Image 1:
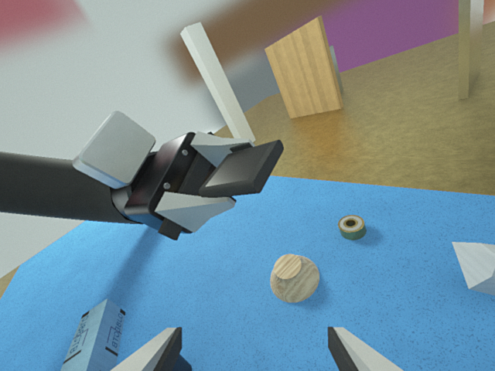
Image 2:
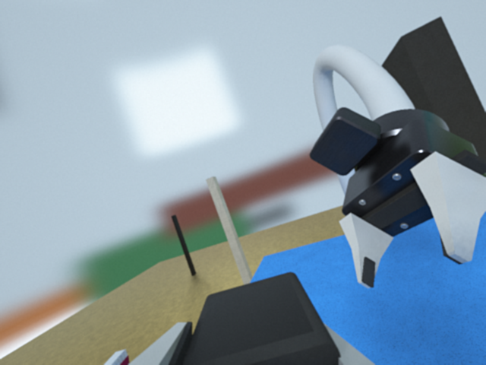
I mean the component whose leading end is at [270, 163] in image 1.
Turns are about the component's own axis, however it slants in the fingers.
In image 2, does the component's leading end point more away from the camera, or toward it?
Away
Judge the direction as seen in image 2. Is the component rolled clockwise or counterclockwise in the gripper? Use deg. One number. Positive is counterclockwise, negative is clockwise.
15.1
